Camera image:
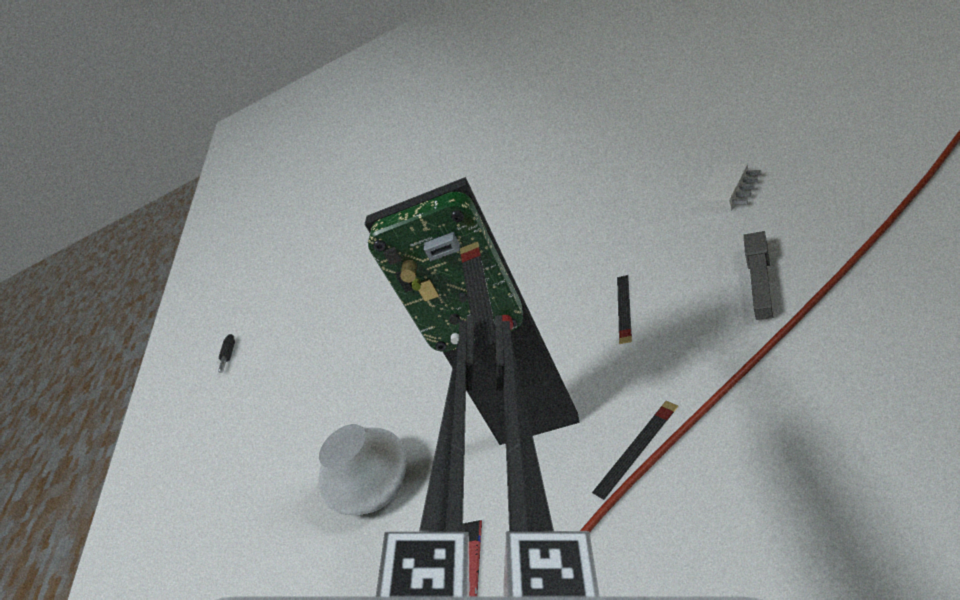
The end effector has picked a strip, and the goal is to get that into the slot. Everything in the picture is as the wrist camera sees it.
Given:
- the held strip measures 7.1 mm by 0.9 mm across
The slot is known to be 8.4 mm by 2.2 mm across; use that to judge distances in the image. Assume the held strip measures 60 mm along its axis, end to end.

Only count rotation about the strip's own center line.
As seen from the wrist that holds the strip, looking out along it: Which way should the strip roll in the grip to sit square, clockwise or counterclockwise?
clockwise
